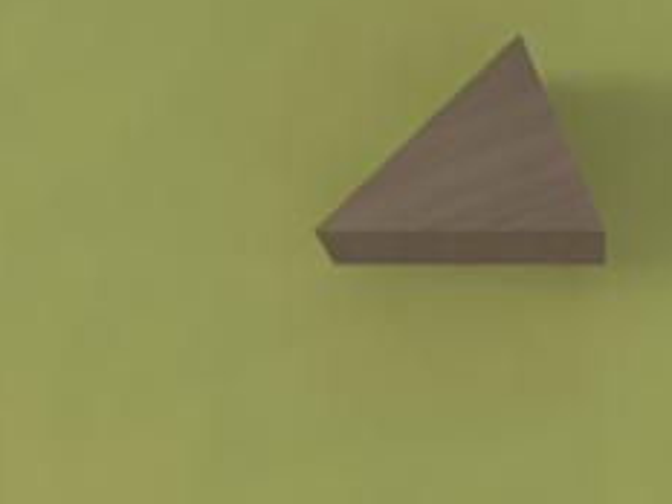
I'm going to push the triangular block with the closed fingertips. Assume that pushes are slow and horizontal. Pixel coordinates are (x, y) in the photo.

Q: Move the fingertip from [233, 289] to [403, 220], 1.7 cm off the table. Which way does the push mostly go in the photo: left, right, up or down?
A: right

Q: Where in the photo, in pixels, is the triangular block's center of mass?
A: [484, 183]

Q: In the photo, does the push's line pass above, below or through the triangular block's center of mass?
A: Through it

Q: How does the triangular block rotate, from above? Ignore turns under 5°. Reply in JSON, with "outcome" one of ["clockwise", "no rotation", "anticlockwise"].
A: {"outcome": "no rotation"}
